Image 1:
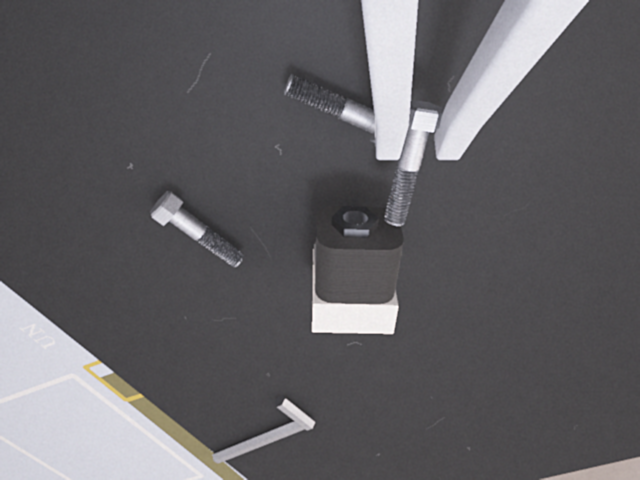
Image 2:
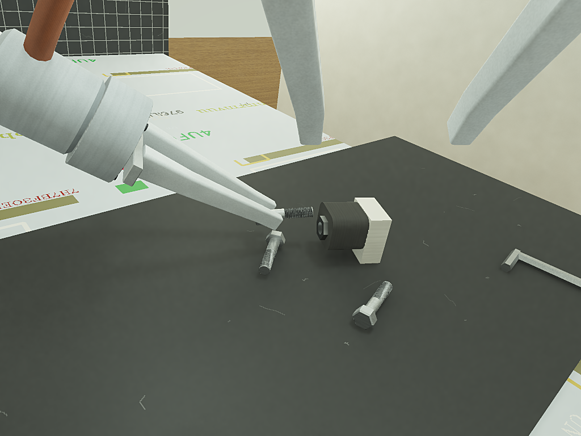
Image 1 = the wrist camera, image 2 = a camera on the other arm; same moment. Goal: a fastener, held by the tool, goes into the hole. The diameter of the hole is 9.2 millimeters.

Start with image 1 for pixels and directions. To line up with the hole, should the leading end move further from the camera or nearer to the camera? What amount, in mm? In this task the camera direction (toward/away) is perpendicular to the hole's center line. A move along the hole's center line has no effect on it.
3 mm further
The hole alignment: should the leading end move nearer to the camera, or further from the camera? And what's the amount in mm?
3 mm further
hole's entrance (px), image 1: (355, 217)
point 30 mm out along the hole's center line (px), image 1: (362, 145)
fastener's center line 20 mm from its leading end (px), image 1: (407, 170)
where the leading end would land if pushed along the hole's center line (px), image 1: (393, 226)
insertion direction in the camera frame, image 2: [0.96, -0.01, 0.27]
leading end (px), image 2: (312, 211)
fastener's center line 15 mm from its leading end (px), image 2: (292, 213)
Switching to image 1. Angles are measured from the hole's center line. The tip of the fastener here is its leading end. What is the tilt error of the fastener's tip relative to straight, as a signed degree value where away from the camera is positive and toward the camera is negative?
-8.8°
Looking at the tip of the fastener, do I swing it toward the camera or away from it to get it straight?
Away
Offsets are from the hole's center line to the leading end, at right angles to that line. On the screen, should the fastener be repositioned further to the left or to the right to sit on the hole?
It should be repositioned further to the left.
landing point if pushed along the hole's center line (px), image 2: (315, 211)
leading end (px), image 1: (394, 220)
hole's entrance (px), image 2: (320, 228)
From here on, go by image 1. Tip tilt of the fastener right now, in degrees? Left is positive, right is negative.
+5.4°
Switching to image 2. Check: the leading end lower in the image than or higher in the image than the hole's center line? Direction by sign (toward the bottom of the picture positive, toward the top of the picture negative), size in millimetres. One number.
-12
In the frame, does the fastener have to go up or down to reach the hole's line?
It has to go down in the frame.
